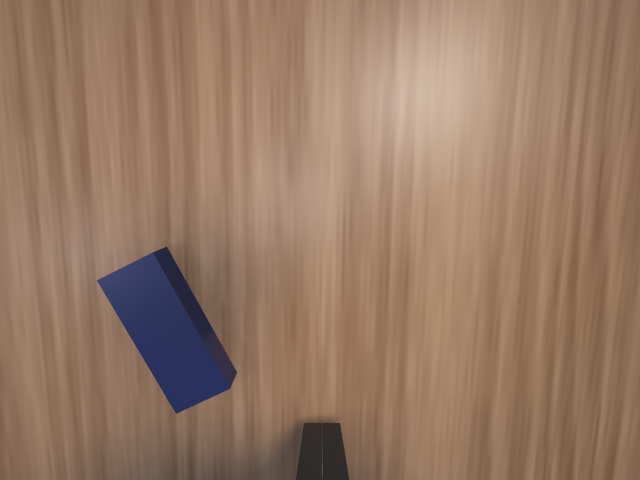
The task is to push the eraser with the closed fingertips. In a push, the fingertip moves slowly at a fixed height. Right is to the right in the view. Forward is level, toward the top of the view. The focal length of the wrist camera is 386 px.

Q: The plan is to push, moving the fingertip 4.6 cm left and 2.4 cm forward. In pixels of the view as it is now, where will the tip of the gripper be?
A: [187, 379]

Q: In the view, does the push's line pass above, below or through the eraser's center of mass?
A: Below it

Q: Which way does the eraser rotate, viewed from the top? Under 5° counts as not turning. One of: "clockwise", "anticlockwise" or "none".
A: clockwise

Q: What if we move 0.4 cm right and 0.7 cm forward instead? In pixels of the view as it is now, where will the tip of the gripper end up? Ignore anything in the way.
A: [334, 426]
